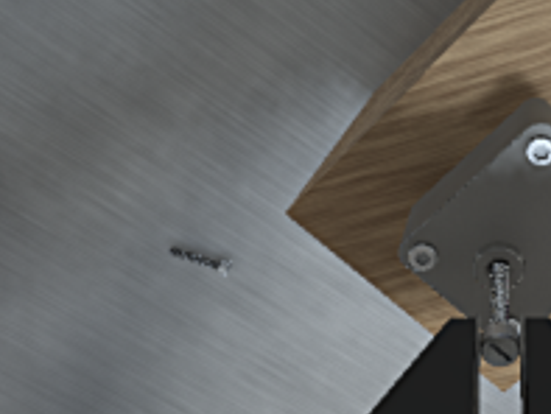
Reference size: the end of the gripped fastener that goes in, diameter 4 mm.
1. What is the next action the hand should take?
It's lined up and straight, so slide it straight in.
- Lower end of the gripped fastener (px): [499, 269]
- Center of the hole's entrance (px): [498, 270]
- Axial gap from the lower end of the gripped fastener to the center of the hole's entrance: 0.2 mm
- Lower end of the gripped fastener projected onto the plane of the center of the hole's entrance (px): [499, 269]
